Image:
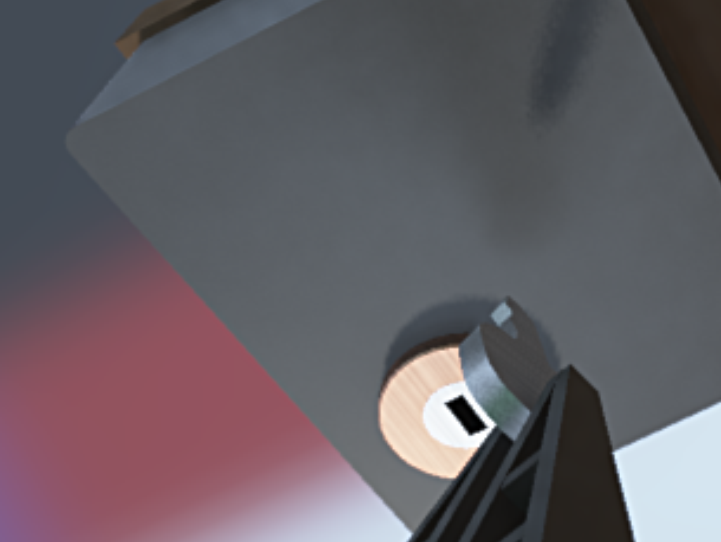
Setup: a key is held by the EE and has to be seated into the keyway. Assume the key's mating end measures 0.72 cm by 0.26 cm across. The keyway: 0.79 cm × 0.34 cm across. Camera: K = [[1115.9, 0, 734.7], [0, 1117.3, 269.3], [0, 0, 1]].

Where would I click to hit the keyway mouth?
(466, 415)
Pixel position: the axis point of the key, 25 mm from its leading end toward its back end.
(532, 388)
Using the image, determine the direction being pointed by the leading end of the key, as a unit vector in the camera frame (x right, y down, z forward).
[-0.30, -0.37, 0.88]
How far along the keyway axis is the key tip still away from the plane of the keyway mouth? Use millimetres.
8.0 mm
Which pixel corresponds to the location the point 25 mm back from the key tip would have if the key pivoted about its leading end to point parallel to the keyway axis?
(504, 416)
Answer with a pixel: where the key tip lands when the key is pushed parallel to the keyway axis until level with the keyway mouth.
(506, 276)
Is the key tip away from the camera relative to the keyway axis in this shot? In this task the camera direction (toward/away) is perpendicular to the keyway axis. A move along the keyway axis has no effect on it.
No
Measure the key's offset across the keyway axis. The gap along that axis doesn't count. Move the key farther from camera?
Yes
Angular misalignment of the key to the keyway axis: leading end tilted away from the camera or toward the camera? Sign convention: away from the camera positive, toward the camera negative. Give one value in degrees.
9
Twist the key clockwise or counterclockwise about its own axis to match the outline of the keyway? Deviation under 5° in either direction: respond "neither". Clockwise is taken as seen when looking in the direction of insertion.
Clockwise
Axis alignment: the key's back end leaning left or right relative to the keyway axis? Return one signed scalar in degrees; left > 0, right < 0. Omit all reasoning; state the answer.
-7
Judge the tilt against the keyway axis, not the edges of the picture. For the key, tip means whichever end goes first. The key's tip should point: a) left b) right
b
